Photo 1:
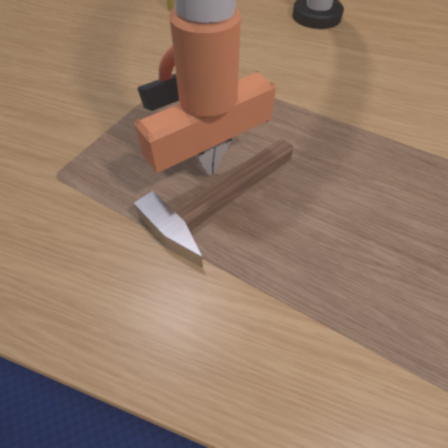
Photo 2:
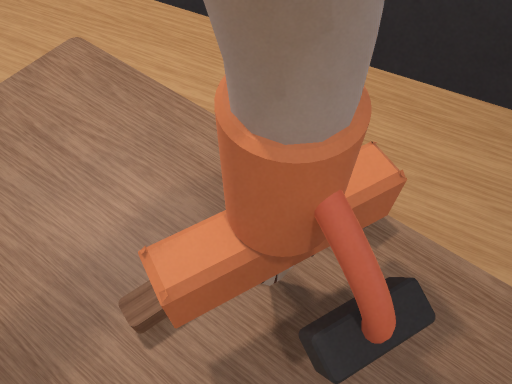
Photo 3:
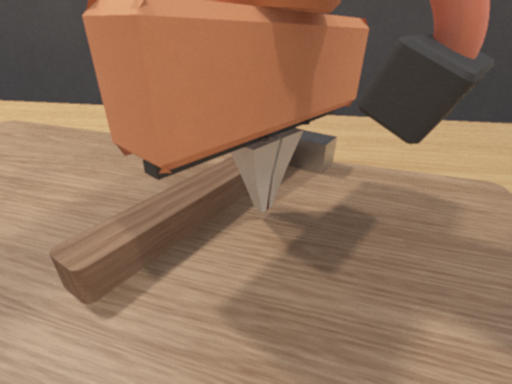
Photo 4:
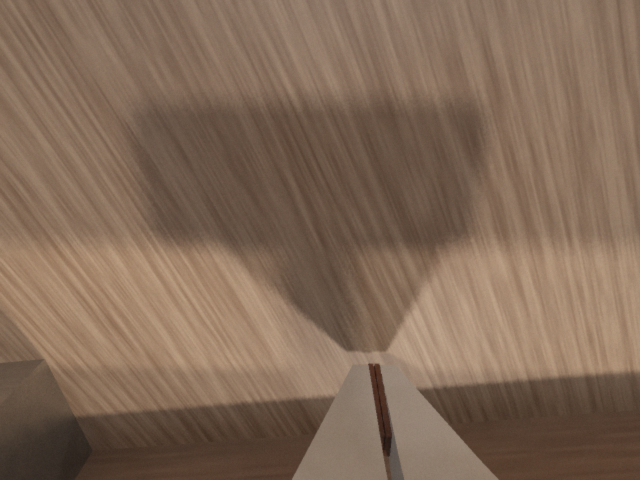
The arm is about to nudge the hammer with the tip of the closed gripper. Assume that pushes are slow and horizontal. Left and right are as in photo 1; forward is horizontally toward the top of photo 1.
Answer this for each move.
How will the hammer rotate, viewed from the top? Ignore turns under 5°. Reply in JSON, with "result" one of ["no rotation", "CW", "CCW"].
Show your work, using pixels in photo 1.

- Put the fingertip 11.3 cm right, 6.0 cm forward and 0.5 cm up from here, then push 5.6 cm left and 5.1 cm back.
Center of mass: (175, 220)
Path: (302, 135) to (259, 164)
Looking along the push, its line passes 0.1 cm left of the center of mass.
That leaves almost no lever to turn it.
Answer: {"result": "no rotation"}
